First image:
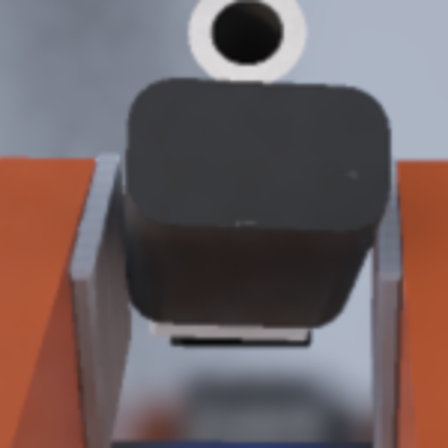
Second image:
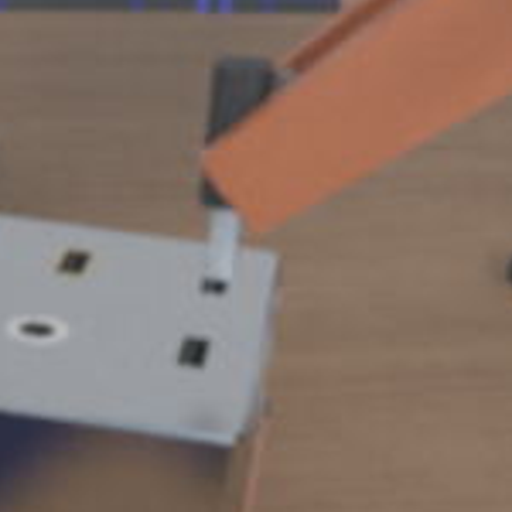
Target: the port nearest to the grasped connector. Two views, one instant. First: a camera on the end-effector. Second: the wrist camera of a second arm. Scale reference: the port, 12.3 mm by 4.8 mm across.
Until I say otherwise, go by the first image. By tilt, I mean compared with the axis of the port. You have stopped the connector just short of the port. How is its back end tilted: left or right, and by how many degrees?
Right, 6.1°
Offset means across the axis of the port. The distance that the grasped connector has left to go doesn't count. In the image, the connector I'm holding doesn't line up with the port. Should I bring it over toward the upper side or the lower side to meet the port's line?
upper
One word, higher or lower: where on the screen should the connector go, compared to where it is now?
higher
